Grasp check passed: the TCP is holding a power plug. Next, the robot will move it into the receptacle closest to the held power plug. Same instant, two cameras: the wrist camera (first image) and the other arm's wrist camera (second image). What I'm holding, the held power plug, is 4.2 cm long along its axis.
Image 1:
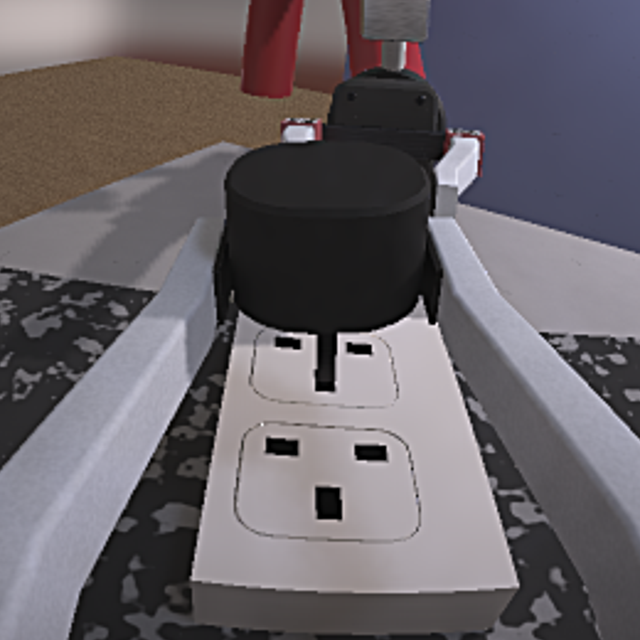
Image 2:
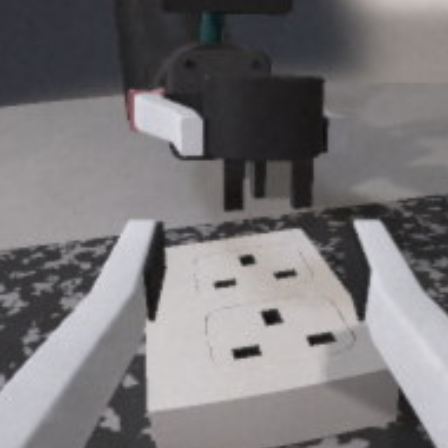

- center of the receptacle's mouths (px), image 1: [327, 478]
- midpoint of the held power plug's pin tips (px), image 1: [325, 347]
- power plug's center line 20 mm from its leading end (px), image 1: [326, 271]
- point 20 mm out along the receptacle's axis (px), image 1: [339, 417]
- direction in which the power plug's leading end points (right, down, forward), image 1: [0.00, 0.90, 0.44]
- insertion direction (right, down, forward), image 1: [-0.11, 0.92, 0.38]
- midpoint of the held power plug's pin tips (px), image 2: [261, 201]
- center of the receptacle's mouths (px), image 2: [250, 268]
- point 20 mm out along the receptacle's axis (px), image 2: [246, 218]
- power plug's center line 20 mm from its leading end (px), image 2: [262, 142]
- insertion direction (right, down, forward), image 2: [0.09, 0.93, 0.34]
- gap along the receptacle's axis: 30 mm
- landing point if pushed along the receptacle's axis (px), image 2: [268, 280]
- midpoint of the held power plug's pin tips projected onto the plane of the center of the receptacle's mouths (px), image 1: [310, 441]
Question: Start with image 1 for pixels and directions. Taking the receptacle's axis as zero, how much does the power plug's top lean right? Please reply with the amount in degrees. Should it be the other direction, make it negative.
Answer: -6
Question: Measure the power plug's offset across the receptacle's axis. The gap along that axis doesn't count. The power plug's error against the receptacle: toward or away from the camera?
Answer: Away
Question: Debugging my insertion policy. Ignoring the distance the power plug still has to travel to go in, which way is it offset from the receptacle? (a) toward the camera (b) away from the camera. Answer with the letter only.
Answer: b
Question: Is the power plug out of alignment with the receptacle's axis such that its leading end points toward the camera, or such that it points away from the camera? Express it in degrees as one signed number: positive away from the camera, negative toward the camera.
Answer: 4
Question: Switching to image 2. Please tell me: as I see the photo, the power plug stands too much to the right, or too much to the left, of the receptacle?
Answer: Too much to the right
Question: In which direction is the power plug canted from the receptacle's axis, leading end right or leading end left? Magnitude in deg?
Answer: 6 degrees left
